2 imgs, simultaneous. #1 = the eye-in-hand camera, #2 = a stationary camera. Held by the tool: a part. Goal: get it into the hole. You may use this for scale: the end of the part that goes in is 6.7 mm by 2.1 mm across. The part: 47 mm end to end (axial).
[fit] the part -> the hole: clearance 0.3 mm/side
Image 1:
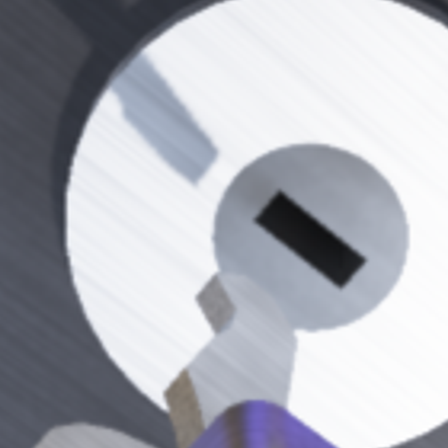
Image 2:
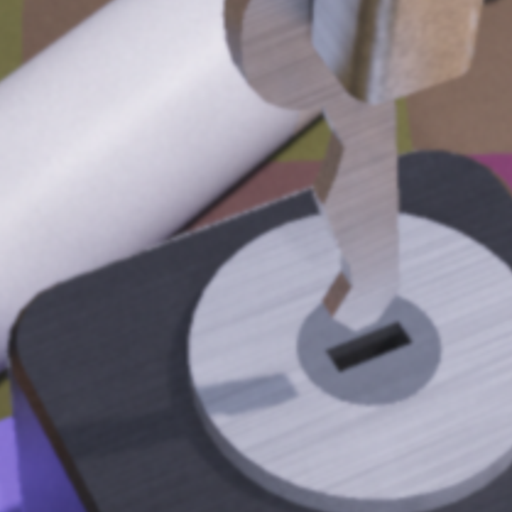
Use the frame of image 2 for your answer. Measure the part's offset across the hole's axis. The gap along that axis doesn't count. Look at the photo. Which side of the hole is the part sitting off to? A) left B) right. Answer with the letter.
A
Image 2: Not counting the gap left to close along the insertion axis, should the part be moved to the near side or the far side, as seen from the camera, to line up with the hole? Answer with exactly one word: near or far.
far
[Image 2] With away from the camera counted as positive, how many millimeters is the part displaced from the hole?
-4 mm
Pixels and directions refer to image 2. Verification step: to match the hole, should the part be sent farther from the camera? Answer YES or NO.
YES
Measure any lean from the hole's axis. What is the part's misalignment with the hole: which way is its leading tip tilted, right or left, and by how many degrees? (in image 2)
Right, 3.9 degrees
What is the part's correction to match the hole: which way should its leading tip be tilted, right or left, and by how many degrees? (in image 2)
Left, 3.9 degrees
